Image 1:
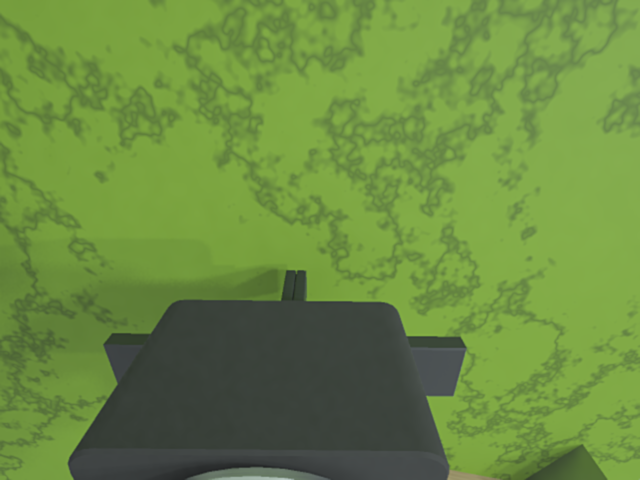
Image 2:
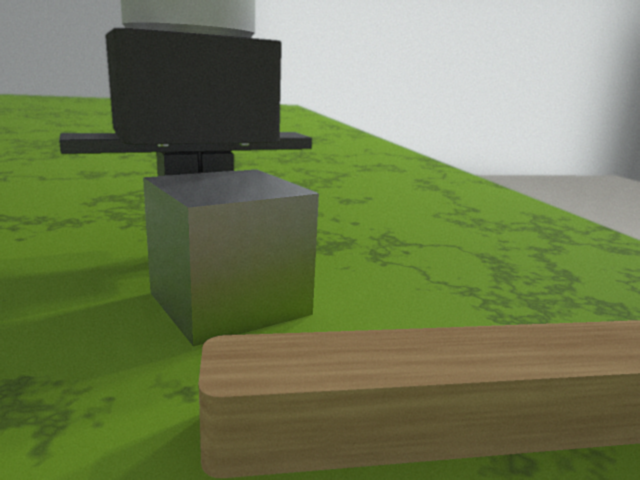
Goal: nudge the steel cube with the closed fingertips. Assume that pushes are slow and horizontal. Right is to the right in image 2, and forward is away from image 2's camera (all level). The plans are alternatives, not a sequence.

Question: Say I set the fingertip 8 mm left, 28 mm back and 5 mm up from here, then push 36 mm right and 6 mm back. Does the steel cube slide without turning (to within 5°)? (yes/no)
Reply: no

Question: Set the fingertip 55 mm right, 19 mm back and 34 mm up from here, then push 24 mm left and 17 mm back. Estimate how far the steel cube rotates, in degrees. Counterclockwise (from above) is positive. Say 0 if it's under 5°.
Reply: 8

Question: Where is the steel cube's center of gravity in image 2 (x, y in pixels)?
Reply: [228, 246]

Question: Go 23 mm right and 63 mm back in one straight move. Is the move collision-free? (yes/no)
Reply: no

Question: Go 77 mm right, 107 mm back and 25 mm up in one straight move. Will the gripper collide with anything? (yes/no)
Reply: yes
